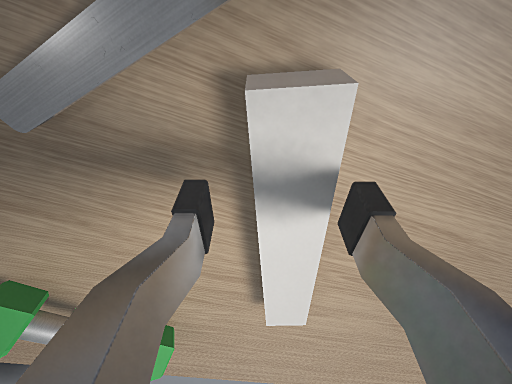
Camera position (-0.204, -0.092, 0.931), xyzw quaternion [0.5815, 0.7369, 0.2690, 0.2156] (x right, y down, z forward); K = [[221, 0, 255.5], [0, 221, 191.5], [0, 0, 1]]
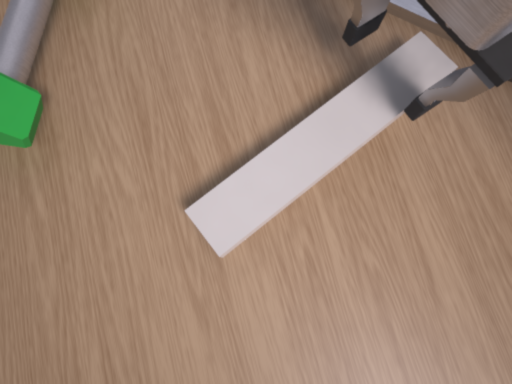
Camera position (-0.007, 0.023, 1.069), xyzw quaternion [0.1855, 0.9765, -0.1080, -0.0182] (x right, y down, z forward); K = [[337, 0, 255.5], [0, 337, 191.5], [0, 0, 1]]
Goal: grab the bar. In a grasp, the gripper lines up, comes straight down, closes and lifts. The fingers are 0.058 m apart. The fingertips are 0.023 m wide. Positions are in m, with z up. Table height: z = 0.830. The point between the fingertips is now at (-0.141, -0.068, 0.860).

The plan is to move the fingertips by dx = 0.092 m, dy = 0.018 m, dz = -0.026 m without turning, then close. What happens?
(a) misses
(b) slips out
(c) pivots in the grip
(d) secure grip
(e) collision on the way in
e

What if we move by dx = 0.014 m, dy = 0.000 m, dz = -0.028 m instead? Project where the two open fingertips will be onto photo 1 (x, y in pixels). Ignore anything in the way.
(216, 187) and (317, 188)

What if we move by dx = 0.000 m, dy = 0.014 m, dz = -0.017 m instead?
(244, 184) and (358, 186)
